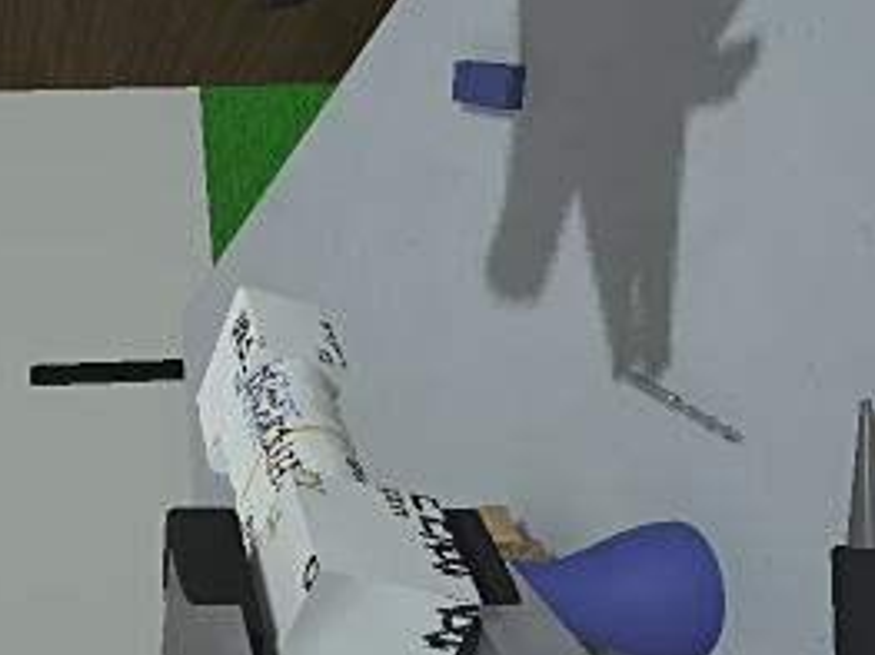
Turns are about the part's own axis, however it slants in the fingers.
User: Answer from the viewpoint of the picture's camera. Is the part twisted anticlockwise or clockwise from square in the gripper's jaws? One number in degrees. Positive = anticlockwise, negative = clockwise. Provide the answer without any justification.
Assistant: -14
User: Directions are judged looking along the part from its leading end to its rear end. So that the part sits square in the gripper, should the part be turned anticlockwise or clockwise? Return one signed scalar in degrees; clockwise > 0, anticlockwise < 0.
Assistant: 14
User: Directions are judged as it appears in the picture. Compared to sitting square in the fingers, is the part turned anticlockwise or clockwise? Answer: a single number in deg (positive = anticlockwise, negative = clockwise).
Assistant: -14
